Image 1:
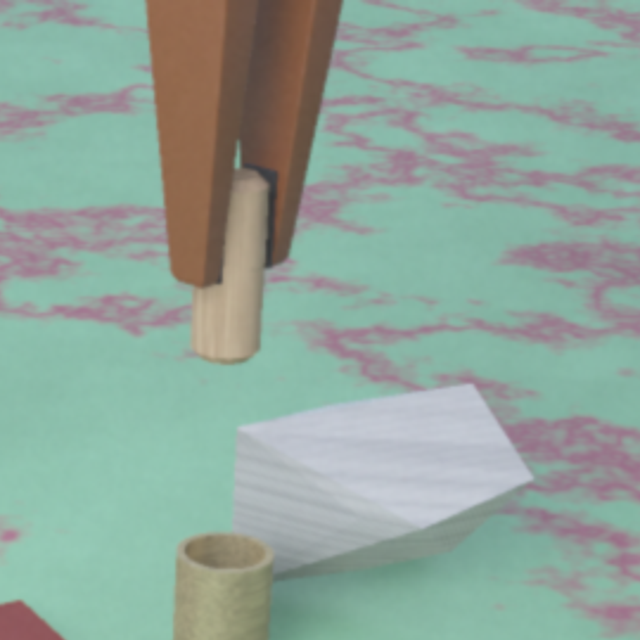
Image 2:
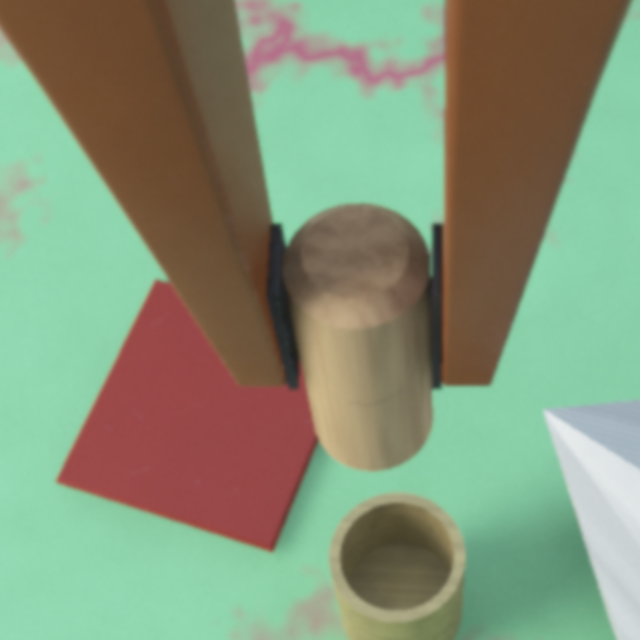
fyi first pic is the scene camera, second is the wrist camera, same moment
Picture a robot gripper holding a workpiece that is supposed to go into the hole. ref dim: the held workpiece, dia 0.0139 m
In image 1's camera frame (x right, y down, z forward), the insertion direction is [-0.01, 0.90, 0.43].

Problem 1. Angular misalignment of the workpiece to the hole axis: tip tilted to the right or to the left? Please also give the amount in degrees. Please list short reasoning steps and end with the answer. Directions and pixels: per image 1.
Tip at (225, 356)
30 mm back along its center line: (231, 209)
If it were straight, that would be at (232, 209)
The difference has a component of 1.4 px to the left
At about 5.18 px/mm, that's 1.4 / 5.18 = 0.3 mm
Its back end leans asin(0.3 / 30) = 1° that way, so its tip points to the right
So: Right, 1 degree
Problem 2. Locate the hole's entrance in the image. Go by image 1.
(225, 551)
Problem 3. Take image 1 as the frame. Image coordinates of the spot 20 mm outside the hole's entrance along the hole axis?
(229, 463)
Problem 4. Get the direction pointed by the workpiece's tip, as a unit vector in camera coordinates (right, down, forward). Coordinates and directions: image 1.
[0.00, 0.91, 0.42]
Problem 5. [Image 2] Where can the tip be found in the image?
(374, 424)
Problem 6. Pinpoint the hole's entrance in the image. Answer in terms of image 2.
(396, 555)
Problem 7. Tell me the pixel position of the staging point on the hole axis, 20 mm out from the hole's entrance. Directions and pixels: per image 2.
(392, 507)
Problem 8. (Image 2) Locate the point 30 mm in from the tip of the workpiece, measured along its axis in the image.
(359, 292)
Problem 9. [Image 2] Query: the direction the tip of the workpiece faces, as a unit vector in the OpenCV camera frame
[0.00, 0.42, 0.91]
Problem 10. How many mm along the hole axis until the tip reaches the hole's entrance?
42.9 mm
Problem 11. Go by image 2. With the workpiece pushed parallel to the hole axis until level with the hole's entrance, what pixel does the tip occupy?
(388, 545)
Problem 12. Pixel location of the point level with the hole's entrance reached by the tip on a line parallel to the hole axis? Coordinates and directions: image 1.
(214, 551)
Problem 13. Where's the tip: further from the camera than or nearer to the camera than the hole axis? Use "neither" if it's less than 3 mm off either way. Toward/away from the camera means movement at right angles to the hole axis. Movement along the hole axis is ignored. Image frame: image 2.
neither
